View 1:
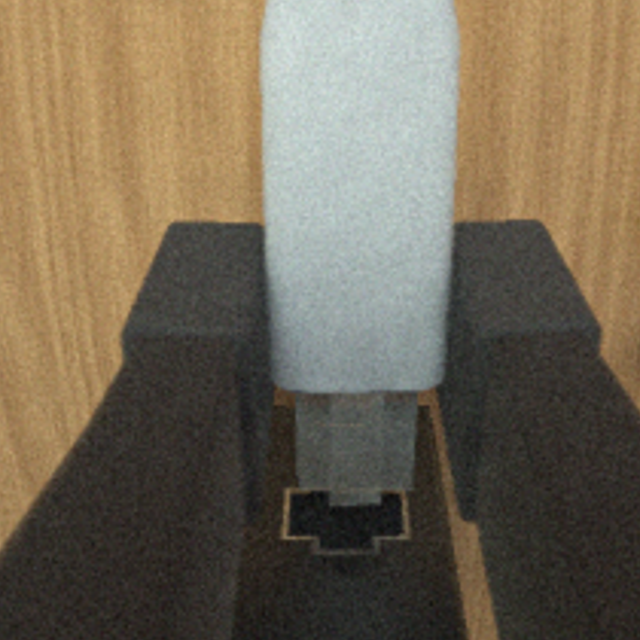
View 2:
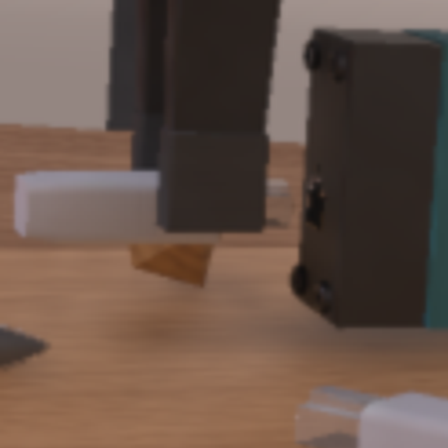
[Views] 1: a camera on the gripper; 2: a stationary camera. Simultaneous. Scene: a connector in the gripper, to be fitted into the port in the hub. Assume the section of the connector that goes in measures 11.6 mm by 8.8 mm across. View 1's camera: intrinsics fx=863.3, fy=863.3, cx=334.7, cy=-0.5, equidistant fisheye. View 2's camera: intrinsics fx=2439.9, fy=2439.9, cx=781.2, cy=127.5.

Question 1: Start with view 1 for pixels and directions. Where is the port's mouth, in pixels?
[345, 514]

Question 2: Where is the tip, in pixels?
[354, 473]

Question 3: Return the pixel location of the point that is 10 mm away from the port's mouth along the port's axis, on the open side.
[346, 446]

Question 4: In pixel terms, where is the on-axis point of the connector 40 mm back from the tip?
[358, 115]

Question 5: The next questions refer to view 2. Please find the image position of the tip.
[285, 208]

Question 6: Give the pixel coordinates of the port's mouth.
[315, 208]

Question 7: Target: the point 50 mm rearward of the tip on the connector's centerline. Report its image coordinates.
[40, 206]

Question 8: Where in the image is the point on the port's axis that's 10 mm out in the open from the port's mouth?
[268, 208]

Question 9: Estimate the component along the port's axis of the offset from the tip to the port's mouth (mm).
6.2 mm

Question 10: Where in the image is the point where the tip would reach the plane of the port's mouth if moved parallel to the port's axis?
[314, 208]

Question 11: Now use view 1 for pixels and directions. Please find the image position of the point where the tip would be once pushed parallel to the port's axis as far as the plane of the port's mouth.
[354, 514]

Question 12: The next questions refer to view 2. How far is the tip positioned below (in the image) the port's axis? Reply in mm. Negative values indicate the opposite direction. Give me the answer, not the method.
-0.1

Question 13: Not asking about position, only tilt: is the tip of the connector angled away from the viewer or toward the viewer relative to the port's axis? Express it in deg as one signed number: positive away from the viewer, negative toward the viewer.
0

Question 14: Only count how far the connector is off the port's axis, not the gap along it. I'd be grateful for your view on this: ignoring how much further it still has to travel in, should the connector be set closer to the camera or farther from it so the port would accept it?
closer
